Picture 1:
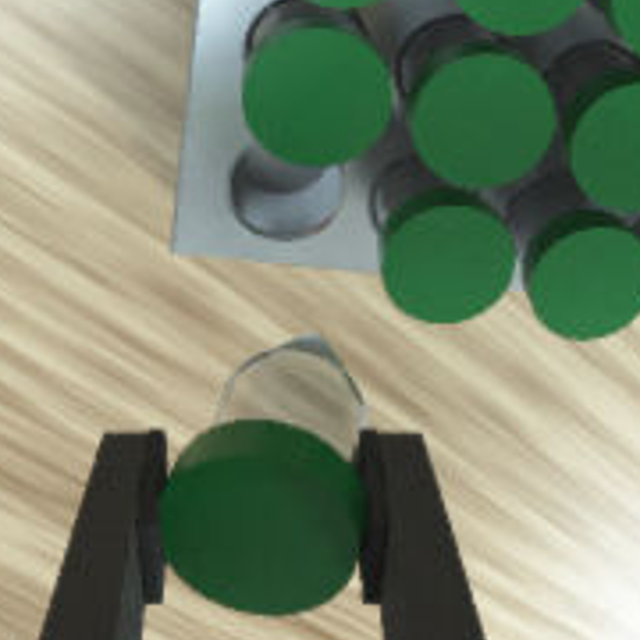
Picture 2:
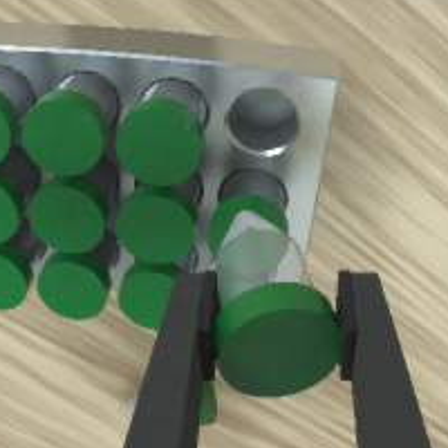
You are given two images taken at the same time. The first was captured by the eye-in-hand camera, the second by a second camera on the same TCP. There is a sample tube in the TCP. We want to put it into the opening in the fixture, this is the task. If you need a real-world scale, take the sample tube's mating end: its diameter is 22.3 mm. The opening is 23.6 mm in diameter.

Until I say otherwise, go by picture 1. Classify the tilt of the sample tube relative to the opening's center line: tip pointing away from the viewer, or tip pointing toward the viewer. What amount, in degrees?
away, 5°
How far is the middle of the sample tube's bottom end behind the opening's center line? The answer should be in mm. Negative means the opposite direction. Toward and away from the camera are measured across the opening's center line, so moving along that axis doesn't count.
+0.2
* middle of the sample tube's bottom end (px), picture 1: (313, 347)
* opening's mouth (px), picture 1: (286, 188)
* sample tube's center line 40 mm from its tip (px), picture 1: (268, 497)
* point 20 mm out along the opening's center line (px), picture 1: (291, 231)
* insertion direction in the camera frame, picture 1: [-0.03, -0.64, 0.77]
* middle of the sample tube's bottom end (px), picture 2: (245, 219)
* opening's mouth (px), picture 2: (262, 122)
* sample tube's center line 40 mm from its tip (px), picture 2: (273, 325)
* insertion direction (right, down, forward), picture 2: [0.03, -0.62, 0.78]
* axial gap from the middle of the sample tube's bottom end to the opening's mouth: 61.2 mm
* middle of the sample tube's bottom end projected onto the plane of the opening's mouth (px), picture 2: (258, 121)
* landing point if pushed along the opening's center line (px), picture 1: (293, 188)
